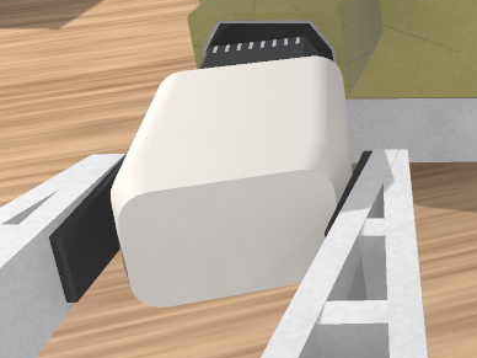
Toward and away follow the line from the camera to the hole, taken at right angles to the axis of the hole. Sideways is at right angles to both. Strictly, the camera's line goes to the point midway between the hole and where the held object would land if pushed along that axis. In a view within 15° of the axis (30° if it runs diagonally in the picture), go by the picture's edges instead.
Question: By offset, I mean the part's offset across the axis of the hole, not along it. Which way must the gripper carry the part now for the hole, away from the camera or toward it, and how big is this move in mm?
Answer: Toward the camera, 1 mm.
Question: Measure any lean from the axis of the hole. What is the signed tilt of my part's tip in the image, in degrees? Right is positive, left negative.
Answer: -8°
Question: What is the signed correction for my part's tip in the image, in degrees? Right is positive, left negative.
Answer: 8°
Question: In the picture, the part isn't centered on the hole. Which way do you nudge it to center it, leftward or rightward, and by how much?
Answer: Leftward, 1 mm
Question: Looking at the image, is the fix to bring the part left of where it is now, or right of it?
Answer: The fix is to bring it left.
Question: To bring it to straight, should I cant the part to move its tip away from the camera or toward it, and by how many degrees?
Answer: Tip toward the camera, 16°
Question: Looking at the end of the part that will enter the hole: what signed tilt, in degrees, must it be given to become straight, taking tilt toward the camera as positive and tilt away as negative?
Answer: 16°
